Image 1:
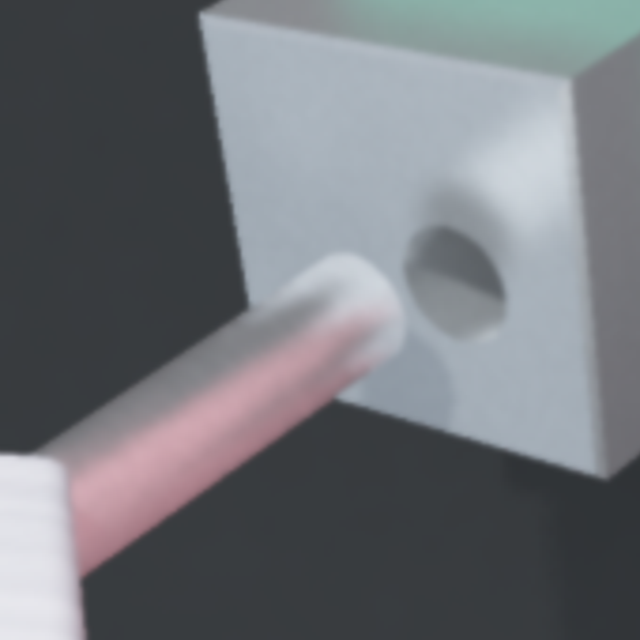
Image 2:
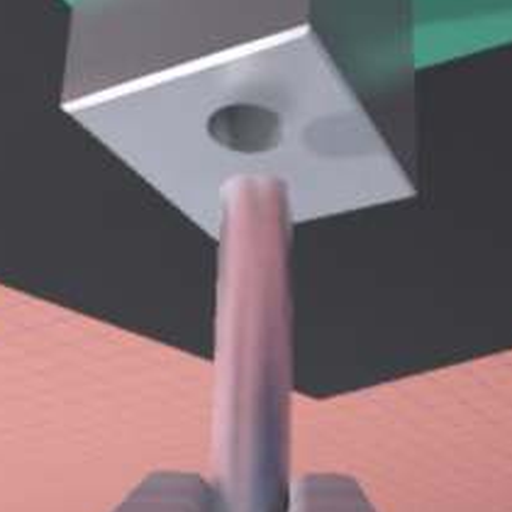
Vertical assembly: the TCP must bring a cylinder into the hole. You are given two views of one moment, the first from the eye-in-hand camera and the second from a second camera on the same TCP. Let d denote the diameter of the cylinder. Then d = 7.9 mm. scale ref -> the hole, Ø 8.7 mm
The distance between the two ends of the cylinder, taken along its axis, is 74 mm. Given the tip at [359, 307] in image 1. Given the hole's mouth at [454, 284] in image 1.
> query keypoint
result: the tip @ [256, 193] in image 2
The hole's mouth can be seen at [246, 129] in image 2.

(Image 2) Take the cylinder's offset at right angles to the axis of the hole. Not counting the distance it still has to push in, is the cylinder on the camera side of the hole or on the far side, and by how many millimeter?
On the far side, 3.2 mm.
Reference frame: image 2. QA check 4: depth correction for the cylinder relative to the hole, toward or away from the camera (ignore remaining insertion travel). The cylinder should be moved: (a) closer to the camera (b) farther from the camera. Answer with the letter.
a
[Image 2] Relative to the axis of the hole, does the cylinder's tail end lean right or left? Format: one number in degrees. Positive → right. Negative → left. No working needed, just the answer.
1
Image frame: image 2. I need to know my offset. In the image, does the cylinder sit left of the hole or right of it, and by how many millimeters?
Right of it, 1.4 mm
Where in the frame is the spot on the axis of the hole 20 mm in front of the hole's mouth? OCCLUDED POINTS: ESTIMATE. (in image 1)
[257, 424]
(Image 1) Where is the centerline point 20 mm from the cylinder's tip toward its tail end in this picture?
[151, 450]
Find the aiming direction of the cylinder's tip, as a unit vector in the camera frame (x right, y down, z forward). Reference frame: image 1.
[0.70, -0.51, 0.50]
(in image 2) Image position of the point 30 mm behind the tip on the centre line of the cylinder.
[251, 459]
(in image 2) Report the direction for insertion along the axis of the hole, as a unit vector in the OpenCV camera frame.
[0.01, -0.96, 0.30]
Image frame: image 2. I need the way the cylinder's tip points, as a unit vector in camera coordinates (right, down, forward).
[0.00, -0.96, 0.28]
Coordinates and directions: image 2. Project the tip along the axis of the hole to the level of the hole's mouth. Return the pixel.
[258, 147]
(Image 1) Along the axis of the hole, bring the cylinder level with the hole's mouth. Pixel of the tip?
[413, 269]
